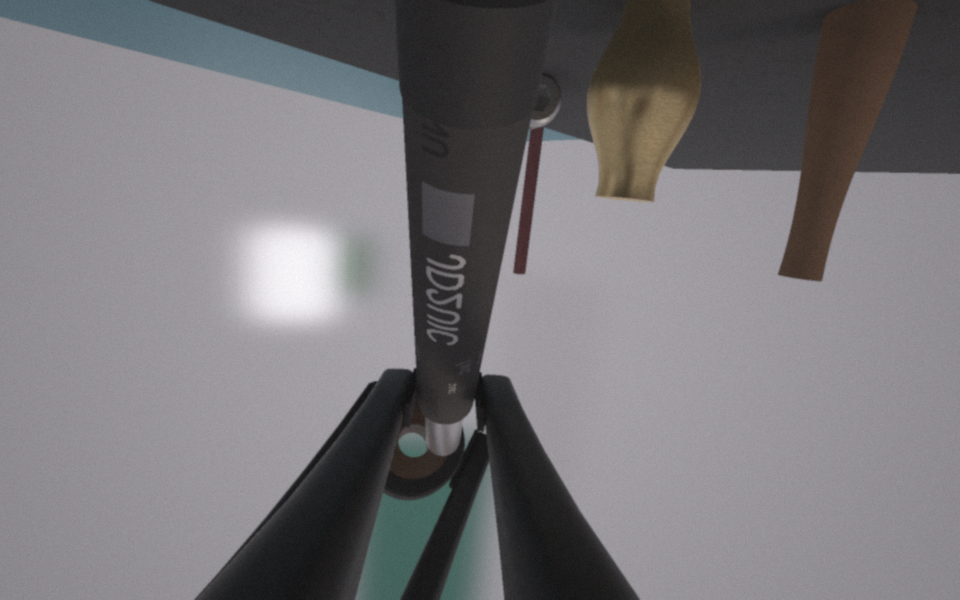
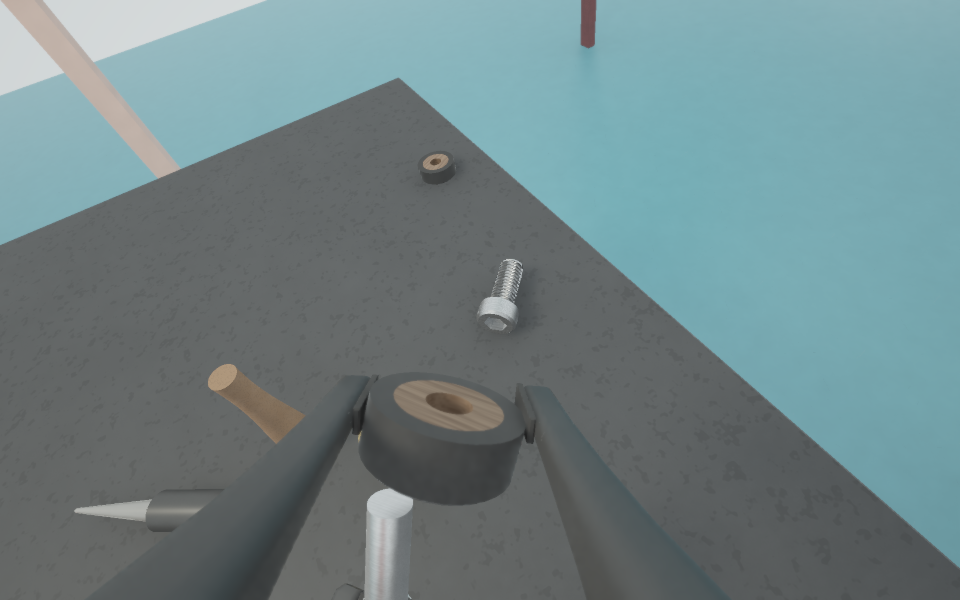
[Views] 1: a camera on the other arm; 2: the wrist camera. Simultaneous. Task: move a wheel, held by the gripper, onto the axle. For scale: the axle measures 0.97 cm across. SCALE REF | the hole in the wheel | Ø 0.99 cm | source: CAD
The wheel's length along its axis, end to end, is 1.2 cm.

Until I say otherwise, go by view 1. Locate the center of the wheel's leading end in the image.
(414, 440)
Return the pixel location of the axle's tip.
(442, 438)
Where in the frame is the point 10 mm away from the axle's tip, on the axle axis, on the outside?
(442, 449)
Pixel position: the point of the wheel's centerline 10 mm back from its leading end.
(412, 446)
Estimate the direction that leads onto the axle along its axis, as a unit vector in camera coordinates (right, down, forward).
[0.09, -0.59, -0.80]
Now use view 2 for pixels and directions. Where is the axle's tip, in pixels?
(390, 503)
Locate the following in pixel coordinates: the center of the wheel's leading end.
(436, 457)
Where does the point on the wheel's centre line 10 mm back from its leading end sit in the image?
(447, 413)
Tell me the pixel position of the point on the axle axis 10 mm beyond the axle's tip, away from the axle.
(391, 461)
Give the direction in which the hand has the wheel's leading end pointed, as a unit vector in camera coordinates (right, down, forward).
[-0.23, 0.96, 0.15]
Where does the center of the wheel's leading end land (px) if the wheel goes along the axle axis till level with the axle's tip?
(433, 507)
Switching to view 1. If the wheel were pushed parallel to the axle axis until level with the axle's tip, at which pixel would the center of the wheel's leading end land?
(413, 426)
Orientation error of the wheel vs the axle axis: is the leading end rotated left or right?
right
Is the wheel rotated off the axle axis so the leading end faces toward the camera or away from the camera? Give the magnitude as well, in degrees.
7 degrees toward
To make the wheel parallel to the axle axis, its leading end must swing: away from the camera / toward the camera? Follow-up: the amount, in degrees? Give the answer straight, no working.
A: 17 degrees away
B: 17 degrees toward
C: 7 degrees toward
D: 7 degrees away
D
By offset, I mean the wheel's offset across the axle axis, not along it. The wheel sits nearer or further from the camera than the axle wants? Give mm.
Further, 3.8 mm.
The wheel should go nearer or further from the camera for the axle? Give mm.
Nearer, 3.8 mm.
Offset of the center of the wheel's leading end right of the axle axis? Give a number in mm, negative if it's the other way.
-8.3
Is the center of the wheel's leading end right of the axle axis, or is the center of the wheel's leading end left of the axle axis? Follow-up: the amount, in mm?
8.3 mm left
